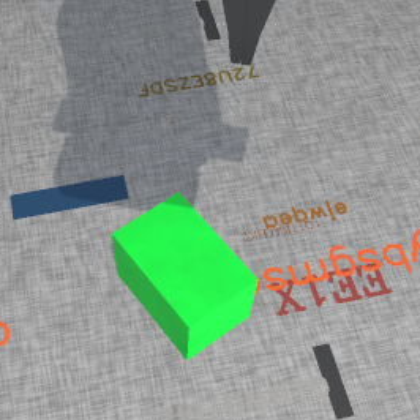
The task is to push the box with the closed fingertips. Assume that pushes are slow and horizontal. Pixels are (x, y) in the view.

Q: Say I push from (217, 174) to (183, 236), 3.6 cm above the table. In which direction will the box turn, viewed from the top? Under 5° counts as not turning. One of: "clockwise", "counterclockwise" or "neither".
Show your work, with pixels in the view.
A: In the view, it goes mostly down.
The center of mass is at (182, 276). Projected to the push's height, it's at (183, 265).
The push's line passes left of the center of mass.
Pushing down, left of the center of mass, turns it counterclockwise.
Answer: counterclockwise
